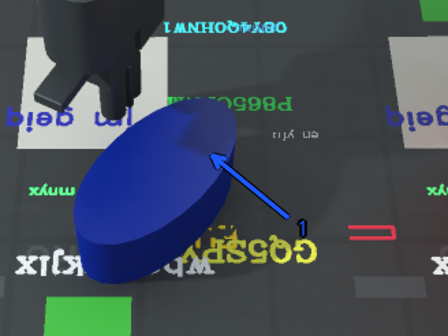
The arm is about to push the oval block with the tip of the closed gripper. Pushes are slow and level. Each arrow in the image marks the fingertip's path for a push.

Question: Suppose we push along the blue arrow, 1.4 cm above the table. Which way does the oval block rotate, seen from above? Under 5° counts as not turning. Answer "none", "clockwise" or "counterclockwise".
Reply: counterclockwise

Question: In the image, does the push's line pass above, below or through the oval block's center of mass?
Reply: Above it

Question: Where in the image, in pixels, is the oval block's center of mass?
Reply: (157, 190)

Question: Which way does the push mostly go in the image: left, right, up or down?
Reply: left
